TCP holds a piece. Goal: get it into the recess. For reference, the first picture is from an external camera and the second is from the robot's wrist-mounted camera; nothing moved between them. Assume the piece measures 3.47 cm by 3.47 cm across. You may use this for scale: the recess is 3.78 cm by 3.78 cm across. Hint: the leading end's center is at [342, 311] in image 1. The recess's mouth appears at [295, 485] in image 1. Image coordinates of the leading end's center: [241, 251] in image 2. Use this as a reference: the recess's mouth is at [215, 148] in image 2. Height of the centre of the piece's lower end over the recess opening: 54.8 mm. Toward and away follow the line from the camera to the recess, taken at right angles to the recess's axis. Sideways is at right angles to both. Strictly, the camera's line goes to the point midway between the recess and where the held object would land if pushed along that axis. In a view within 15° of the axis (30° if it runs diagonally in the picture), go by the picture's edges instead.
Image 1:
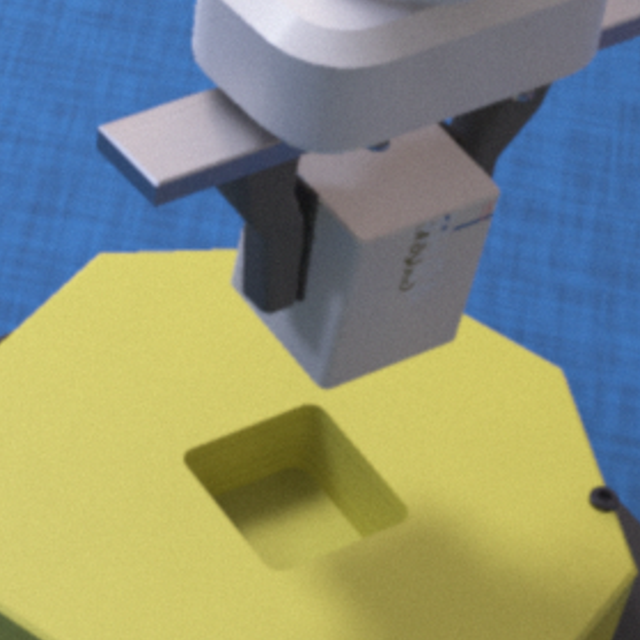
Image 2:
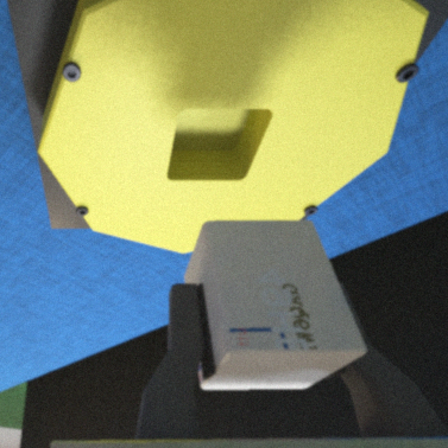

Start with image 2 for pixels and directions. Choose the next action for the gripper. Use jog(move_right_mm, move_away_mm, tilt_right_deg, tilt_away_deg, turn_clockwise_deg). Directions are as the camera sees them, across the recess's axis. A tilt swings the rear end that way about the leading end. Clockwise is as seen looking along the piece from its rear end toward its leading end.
jog(0.3, 0.2, 0, 0, 0)
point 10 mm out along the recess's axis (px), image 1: [303, 454]
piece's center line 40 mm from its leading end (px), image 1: [379, 170]
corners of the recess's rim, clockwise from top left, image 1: [176, 454], [316, 399], [415, 516], [273, 575]
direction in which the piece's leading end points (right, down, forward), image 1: [-0.07, 0.71, 0.70]
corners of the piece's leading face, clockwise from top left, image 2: [204, 220], [312, 219], [271, 276], [184, 276]
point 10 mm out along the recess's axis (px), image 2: [219, 164]
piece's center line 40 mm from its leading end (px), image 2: [271, 364]
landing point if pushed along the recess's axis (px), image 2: [214, 148]
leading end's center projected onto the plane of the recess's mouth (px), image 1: [296, 484]
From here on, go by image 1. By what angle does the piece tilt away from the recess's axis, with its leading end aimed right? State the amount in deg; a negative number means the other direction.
0
